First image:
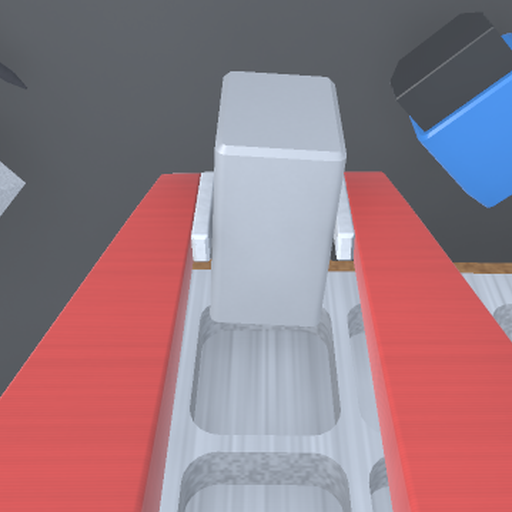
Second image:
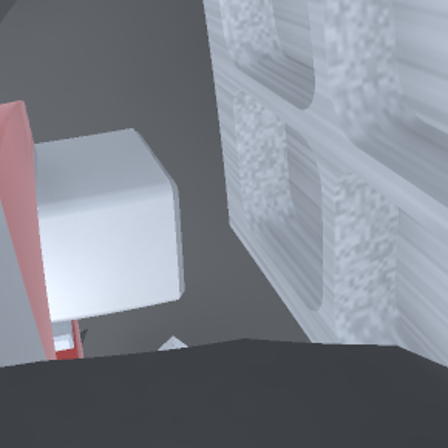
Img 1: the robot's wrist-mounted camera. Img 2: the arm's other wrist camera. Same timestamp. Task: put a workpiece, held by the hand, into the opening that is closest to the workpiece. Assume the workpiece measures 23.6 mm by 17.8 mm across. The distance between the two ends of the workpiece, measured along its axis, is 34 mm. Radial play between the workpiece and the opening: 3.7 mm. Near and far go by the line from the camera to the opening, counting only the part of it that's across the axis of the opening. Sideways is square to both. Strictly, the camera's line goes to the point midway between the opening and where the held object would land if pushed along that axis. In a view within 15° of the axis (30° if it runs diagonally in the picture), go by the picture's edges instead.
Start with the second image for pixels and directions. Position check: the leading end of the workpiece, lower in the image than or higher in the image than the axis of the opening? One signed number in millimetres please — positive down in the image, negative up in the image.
-2
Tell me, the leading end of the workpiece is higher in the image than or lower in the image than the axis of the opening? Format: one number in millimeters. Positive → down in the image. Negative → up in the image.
-2
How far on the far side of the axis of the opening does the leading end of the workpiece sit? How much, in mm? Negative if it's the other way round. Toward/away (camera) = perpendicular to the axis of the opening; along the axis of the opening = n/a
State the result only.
+5
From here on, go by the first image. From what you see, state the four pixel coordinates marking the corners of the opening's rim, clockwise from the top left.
(202,299), (329,301), (343,436), (186,434)
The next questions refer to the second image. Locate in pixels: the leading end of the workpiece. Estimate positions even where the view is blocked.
(160,207)
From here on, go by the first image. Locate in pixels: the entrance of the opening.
(265,360)
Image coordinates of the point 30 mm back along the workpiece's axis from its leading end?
(278,129)
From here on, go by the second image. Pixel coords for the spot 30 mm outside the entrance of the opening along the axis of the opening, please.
(59,243)
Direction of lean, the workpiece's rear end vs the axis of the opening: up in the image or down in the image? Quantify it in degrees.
Up, 1.5°
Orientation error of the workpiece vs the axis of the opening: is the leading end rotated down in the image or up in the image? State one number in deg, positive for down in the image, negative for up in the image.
+1.5
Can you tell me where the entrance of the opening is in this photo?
(274,193)
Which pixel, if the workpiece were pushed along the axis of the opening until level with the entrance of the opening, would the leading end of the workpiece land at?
(261,182)
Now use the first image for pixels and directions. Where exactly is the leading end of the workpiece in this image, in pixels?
(265,276)
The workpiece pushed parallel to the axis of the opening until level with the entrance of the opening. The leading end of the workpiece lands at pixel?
(263,339)
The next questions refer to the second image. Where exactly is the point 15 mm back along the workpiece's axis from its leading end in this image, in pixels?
(55,225)
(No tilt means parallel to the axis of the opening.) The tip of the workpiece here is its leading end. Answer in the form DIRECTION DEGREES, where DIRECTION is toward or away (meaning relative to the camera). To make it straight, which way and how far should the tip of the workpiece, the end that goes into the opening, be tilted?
toward 3.4
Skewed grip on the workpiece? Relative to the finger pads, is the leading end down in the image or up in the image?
Down
